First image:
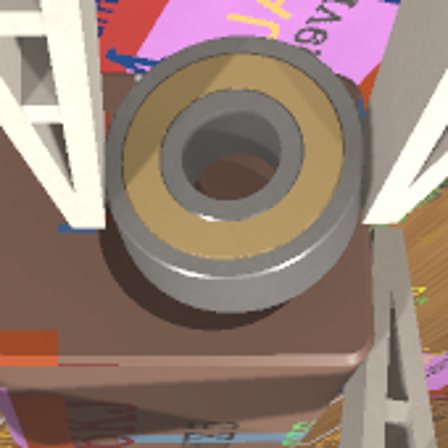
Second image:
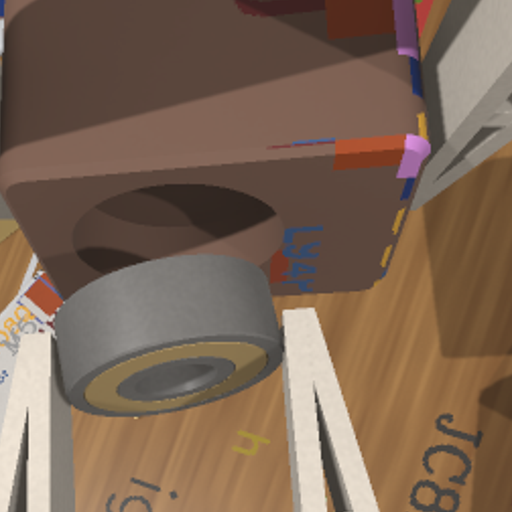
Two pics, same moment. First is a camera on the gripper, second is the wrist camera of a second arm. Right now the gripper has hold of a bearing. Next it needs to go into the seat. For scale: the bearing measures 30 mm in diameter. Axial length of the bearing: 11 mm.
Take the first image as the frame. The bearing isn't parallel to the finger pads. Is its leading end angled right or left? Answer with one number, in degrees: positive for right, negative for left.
9
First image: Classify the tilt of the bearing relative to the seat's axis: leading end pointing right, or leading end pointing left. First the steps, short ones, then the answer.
Leading end at (237, 196)
10 mm back along its center line: (231, 156)
If it were straight, that would be at (247, 156)
The difference has a component of 15.7 px left
At about 8.76 px/mm, that's 15.7 / 8.76 = 1.8 mm
Its tail end leans asin(1.8 / 10) = 10° that way, so its leading end points right
Final answer: Right
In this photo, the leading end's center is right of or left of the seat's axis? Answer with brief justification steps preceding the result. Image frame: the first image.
Leading end at (237, 196), seat at (210, 222)
Gap along the axis ≈ 11.1 mm
Pushed straight in, it lands at (227, 234)
Its miss has a component of 19.9 px right
Scale that way ≈ 7.46 px/mm
Offset = 19.9 / 7.46 = 2.7 mm
Final answer: Right
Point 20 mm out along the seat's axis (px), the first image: (225, 147)
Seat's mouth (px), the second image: (177, 241)
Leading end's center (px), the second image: (160, 309)
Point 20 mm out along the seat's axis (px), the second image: (179, 373)
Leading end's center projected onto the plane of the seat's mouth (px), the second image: (159, 237)
